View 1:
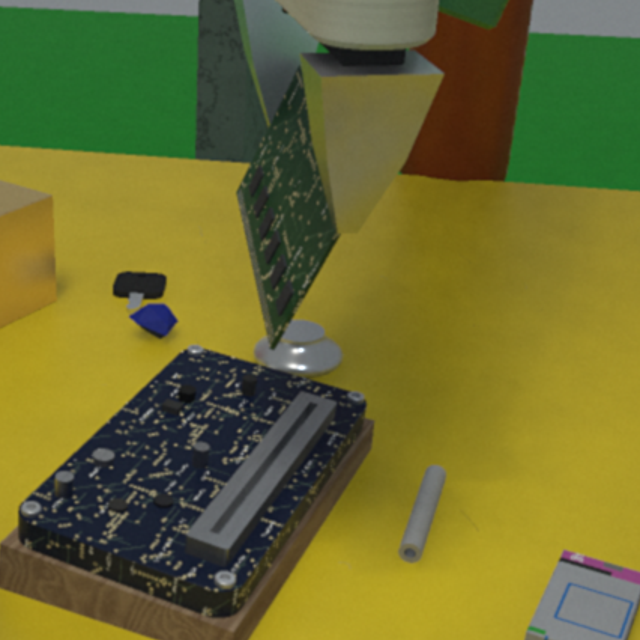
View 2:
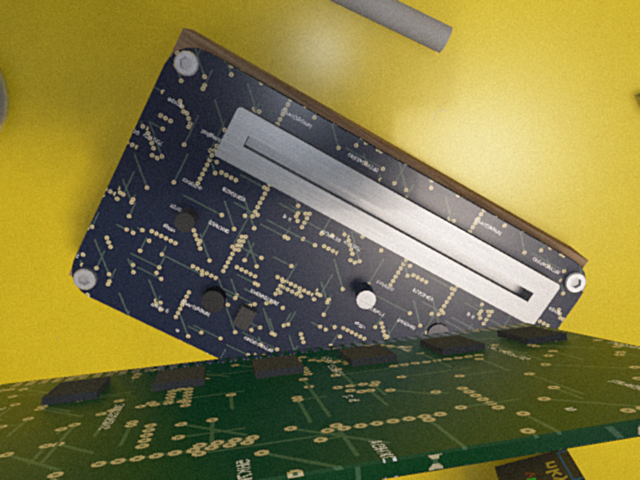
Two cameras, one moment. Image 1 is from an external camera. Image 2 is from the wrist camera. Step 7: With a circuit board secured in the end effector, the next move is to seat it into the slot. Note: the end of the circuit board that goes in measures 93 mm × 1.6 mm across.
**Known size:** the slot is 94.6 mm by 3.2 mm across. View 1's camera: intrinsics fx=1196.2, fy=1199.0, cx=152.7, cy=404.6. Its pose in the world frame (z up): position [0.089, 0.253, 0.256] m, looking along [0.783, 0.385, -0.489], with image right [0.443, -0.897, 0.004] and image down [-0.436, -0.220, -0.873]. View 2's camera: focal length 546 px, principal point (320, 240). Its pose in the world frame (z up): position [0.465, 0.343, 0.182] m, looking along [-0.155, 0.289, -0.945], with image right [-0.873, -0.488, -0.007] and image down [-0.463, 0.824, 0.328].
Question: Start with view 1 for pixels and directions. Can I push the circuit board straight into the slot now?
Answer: No. Tilt the circuit board's back end 18.6 degrees left and 6.0 degrees farther from the camera, pivoting on its leading end. Twist it 32.1 degrees clockwise, as seen from its back end. Shift the circuit board 14 mm right and 27 mm closer to the camera. Then slide it straight in.
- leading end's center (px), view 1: (253, 265)
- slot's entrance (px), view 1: (268, 462)
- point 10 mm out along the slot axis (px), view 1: (271, 438)
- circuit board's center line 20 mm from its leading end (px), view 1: (278, 218)
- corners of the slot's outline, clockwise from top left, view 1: (309, 402), (317, 405), (219, 533), (210, 529)
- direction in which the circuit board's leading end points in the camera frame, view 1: [-0.37, 0.71, 0.60]
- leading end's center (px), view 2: (288, 354)
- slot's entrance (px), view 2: (395, 223)
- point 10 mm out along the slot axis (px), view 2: (401, 232)
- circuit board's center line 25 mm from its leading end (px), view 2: (311, 387)
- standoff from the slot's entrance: 62 mm
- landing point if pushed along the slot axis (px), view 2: (294, 253)
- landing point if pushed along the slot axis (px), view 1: (234, 418)
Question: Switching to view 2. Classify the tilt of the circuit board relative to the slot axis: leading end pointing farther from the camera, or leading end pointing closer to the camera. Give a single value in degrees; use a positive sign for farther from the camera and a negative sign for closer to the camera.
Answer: 14.5
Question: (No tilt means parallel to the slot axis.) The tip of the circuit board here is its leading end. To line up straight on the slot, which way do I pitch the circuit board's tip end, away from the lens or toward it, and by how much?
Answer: Toward the lens, 14.5°
